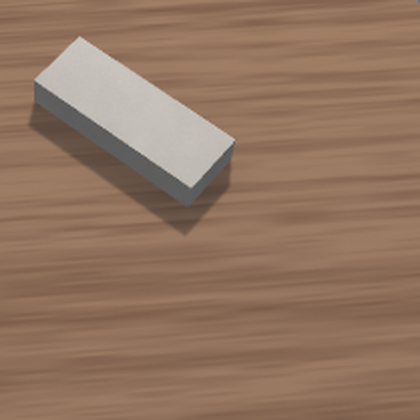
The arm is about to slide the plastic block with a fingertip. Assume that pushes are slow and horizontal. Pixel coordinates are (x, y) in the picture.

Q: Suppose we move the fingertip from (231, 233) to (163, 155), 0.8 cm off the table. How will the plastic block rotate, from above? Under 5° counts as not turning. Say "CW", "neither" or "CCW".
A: neither
